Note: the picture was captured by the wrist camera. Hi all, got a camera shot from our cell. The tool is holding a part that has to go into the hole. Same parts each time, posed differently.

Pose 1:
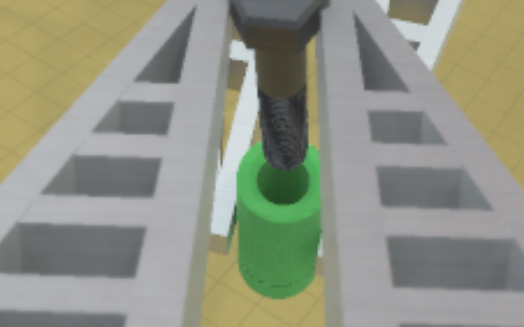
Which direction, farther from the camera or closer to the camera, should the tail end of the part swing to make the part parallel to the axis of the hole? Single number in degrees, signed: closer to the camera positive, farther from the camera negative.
-1.7
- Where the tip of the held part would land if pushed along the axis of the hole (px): (283, 176)
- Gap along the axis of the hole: 8 mm

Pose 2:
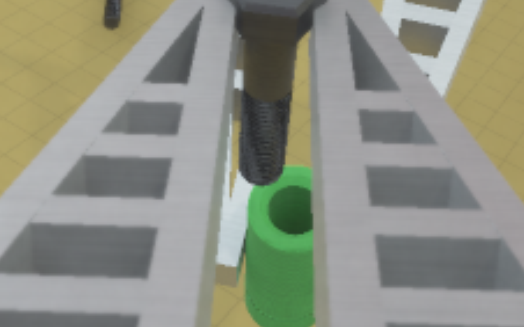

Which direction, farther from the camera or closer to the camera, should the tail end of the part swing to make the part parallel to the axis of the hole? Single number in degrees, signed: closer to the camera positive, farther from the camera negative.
0.7
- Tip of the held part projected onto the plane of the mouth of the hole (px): (259, 200)
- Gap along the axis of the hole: 9 mm

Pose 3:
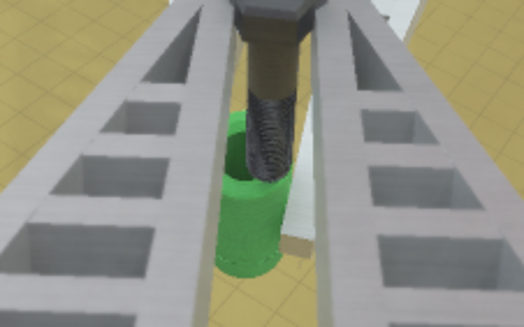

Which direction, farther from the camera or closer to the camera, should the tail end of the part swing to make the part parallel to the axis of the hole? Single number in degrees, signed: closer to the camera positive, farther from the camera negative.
3.0
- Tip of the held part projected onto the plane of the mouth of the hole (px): (268, 172)
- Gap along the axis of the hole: 3 mm

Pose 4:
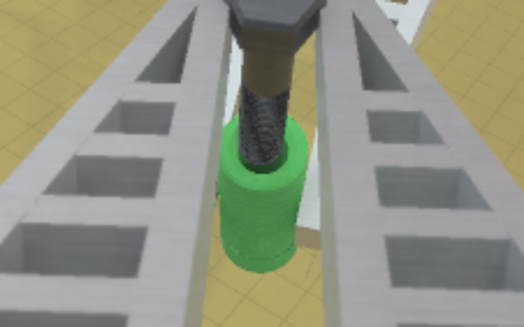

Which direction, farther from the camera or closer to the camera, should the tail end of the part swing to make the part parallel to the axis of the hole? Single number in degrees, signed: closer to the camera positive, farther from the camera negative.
-4.0
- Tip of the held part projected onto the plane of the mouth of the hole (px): (259, 174)
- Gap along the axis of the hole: 9 mm

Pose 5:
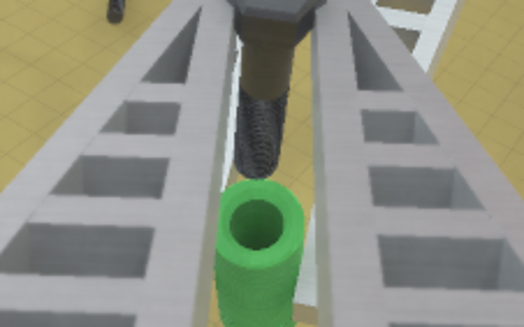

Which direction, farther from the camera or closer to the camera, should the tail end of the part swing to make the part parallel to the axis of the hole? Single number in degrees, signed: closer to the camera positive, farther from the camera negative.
-0.3
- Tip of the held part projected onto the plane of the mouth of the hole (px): (256, 189)
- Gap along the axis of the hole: 8 mm

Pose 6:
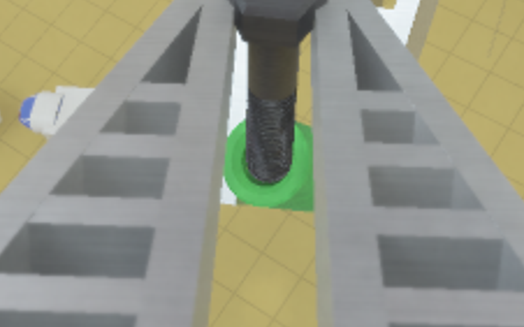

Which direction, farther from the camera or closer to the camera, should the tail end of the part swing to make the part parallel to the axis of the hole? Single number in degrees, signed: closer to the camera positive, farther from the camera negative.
-14.7
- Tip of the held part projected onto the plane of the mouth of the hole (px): (289, 167)
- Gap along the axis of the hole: 8 mm

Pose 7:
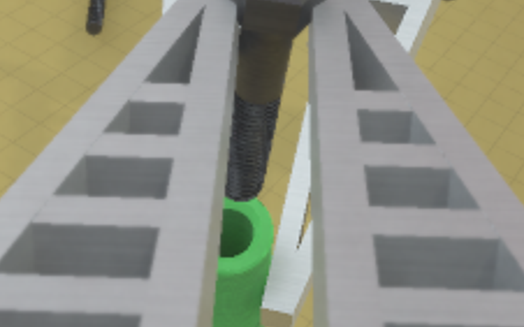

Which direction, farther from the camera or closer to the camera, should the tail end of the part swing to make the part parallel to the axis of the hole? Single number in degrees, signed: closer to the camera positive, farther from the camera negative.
6.7
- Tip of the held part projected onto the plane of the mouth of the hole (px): (240, 239)
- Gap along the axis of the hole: 17 mm

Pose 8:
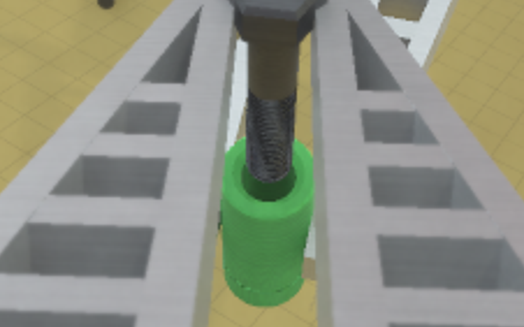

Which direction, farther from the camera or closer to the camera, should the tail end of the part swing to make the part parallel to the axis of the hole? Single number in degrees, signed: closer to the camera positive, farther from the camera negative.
0.0
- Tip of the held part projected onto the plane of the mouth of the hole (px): (268, 172)
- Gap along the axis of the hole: 3 mm
